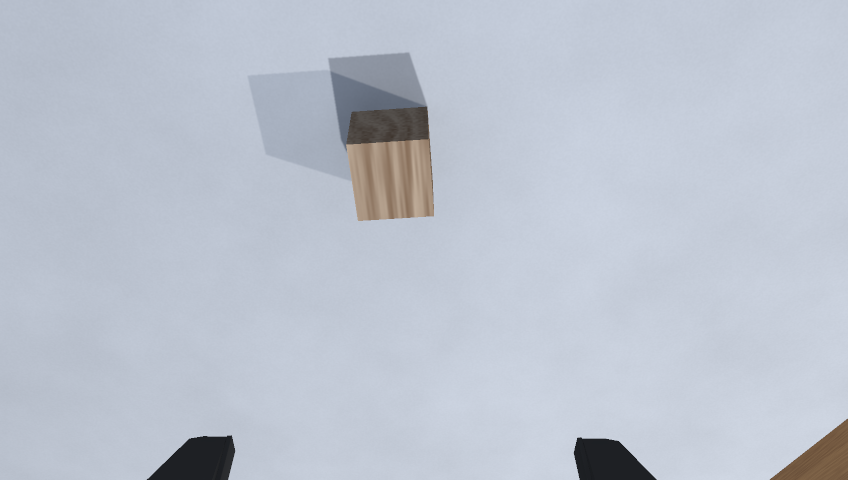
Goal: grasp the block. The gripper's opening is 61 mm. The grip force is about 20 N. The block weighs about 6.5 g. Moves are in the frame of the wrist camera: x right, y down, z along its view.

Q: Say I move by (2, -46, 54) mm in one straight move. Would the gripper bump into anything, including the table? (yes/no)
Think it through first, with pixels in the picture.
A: Path of the gripper's tip: (405, 443) to (420, 203)
Height above the table: 105 mm to 34 mm
Nothing is in the way.
Answer: no

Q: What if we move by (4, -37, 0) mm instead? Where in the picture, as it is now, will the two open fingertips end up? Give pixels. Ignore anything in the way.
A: (256, 234) and (597, 238)

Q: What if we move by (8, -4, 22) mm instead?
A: (299, 393) and (588, 395)

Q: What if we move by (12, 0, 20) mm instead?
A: (321, 413) and (613, 415)

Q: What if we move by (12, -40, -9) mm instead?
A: (288, 218) and (657, 222)

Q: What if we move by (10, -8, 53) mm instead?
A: (329, 349) and (566, 351)
